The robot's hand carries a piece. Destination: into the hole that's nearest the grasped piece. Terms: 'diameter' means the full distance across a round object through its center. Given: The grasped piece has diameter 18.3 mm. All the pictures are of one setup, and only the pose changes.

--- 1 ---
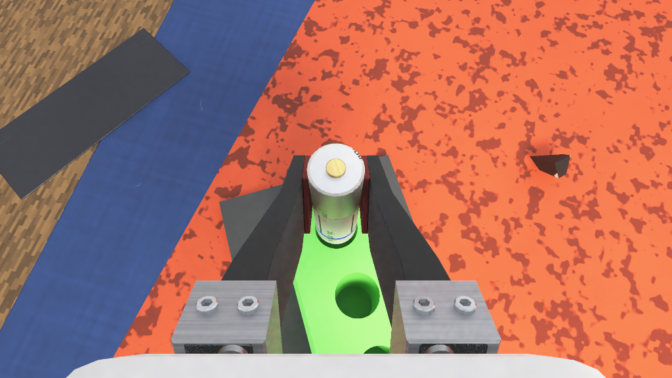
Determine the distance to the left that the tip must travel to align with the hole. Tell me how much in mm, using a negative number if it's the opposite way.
-0.1

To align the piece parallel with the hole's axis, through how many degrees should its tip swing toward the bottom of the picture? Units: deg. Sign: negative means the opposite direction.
0

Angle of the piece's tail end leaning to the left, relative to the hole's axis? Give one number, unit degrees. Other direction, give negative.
0

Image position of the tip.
[336, 224]

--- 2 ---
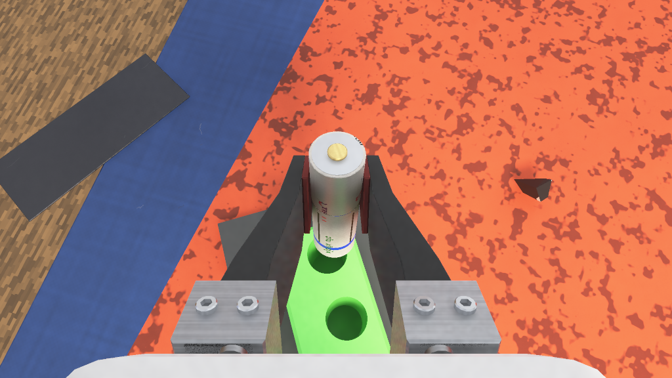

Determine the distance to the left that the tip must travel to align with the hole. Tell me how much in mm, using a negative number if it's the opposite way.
+3.6

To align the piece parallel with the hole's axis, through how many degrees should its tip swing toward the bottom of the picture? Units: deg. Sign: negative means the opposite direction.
-11

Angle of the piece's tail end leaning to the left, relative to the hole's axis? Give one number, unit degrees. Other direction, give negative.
-1

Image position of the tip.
[334, 238]

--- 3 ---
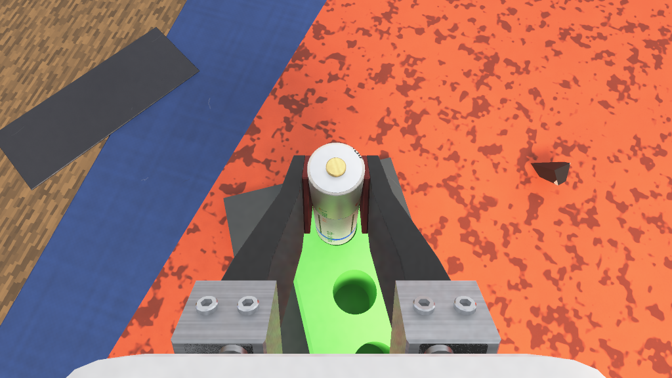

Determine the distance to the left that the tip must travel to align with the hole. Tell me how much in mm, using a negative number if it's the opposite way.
-0.2

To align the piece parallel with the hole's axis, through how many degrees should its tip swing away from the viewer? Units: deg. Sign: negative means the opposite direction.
0

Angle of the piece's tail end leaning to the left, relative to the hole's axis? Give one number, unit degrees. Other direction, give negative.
0

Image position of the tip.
[335, 225]

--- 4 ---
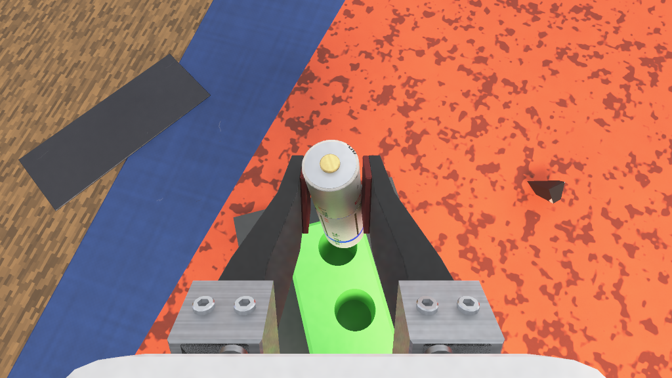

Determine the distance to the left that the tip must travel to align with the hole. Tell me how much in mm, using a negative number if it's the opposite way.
+3.7

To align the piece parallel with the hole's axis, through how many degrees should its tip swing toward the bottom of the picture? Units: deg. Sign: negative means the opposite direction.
-2

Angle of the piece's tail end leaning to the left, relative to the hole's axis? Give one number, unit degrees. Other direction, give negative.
+3

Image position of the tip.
[344, 228]

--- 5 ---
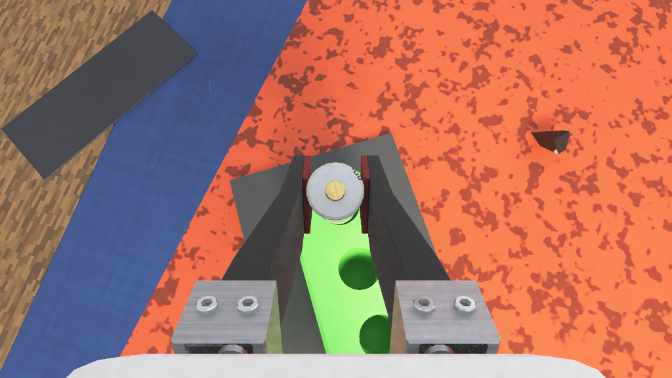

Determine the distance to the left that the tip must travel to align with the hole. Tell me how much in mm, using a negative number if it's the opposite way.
-0.7

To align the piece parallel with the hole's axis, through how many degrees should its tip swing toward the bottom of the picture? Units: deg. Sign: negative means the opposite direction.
+10

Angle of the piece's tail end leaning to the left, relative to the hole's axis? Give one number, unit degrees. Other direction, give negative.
-1

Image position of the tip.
[337, 204]

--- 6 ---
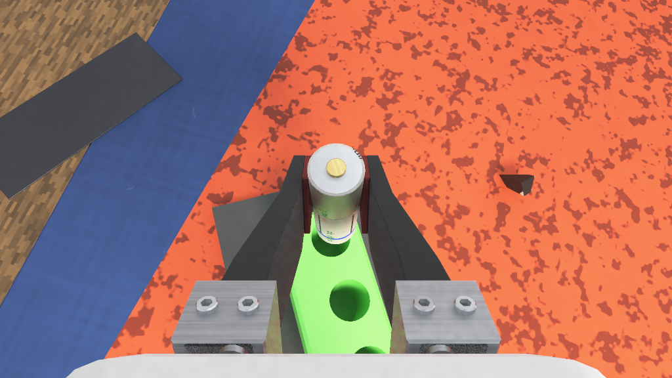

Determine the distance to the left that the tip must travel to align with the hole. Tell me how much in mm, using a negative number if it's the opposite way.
0.0

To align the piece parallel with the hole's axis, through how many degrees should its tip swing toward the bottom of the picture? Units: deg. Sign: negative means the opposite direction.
0

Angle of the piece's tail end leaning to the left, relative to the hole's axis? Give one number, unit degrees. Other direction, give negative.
+6

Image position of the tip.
[335, 224]

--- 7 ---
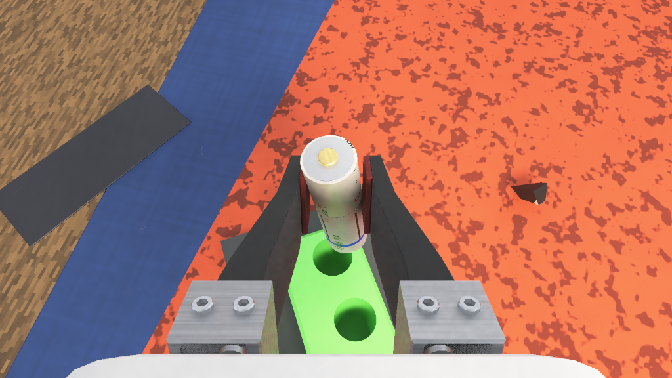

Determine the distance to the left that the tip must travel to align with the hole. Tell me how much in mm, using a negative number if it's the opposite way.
+6.6

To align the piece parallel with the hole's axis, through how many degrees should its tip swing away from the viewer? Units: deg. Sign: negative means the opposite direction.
+1

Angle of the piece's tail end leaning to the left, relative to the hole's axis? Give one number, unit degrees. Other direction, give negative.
+6

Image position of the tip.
[346, 234]

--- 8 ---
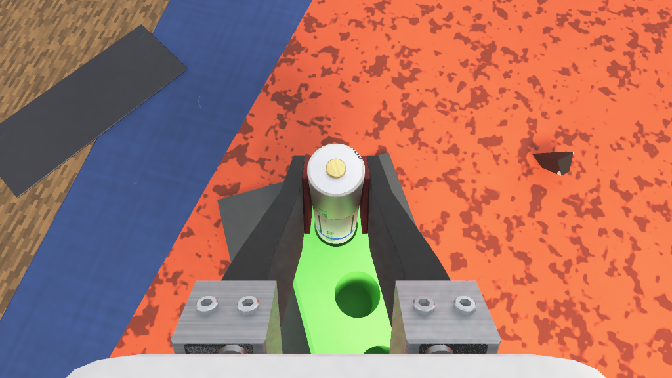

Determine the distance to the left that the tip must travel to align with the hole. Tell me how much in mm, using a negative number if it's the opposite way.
0.0

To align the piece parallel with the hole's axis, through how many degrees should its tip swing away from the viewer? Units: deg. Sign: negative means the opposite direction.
0

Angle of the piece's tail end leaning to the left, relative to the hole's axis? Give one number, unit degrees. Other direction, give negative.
0

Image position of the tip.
[335, 224]
